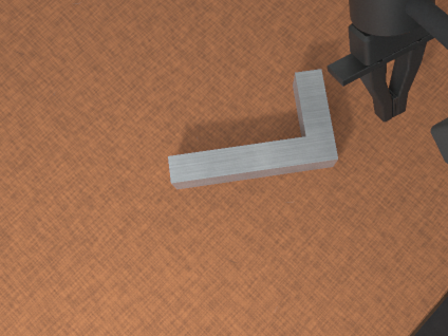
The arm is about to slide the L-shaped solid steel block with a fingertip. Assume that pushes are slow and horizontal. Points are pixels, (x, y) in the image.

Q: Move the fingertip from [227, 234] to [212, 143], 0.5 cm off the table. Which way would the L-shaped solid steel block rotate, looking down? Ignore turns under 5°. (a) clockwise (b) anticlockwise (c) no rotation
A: a
